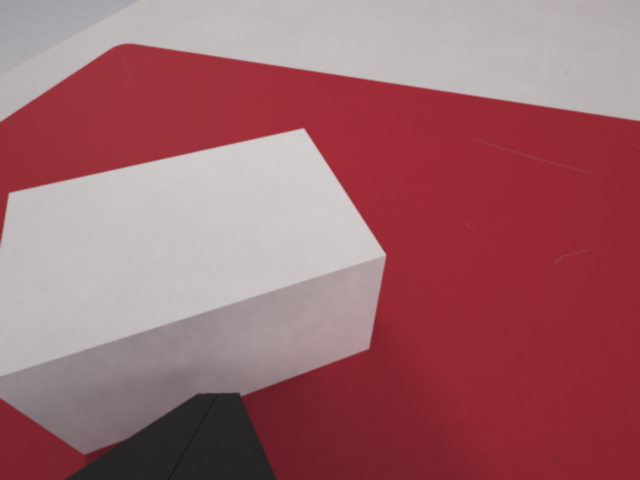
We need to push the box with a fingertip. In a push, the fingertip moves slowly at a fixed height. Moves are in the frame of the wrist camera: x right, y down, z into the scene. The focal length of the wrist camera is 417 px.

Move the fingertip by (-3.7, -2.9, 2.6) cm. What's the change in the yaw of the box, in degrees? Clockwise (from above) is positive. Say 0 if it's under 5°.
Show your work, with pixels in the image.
The push goes from (221, 419) to (115, 284).
In the image, it goes mostly up.
The center of mass is at (203, 277). Projected to the push's height, it's at (192, 245).
The push's line passes left of the center of mass.
Pushing up, left of the center of mass, turns it clockwise.
Answer: 28
